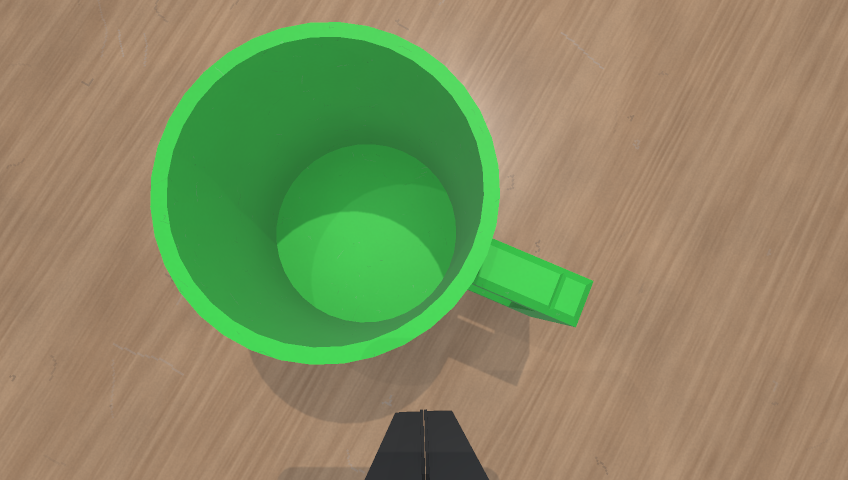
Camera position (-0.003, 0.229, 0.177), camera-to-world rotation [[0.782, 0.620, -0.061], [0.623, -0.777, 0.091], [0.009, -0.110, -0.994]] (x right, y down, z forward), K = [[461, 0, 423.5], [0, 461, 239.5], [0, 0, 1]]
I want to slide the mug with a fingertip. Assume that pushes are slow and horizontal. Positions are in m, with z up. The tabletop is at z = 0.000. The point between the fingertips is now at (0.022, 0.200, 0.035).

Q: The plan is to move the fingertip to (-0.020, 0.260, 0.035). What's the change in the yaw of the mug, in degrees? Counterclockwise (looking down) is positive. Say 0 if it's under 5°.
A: 36

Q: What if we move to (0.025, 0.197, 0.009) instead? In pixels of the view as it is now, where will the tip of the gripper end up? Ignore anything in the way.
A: (426, 410)

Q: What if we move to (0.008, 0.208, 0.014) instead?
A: (407, 357)
